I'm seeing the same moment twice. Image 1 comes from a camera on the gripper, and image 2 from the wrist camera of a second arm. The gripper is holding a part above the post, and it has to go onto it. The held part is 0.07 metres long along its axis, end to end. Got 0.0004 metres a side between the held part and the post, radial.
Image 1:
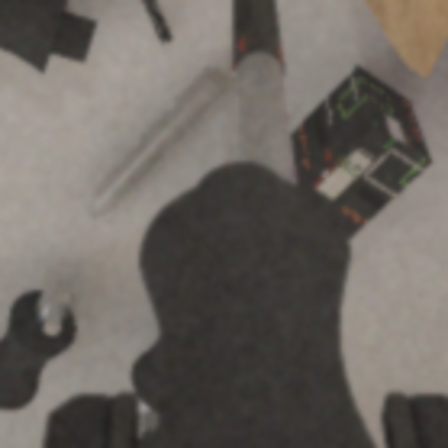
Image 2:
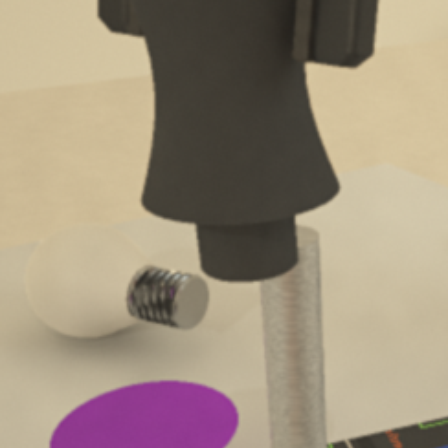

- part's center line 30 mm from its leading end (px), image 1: (254, 379)
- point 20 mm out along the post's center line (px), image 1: (280, 381)
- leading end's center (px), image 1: (240, 199)
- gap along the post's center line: 2.0 mm
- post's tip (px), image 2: (288, 236)
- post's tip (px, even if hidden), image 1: (272, 268)

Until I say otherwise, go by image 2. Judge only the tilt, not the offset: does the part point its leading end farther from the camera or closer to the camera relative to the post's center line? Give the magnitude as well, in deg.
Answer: closer, 1°

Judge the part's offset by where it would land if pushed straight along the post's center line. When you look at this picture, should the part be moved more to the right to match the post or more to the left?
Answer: right
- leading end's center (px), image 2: (250, 263)
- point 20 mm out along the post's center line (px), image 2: (282, 123)
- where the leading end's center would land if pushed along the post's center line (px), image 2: (251, 275)
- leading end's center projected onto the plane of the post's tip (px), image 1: (240, 190)
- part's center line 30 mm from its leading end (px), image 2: (230, 69)

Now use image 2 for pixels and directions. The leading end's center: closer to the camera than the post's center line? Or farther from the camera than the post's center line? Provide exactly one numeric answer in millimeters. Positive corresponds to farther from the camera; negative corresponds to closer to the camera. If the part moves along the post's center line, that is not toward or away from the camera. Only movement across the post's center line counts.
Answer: -15.5

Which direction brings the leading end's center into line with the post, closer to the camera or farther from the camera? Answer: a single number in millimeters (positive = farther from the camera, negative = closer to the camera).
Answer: 15.5

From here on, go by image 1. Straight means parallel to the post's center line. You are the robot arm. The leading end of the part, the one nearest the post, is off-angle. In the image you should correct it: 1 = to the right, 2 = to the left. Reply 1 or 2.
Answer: 1

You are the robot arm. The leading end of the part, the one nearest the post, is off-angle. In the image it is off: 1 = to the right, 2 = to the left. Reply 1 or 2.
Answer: 2
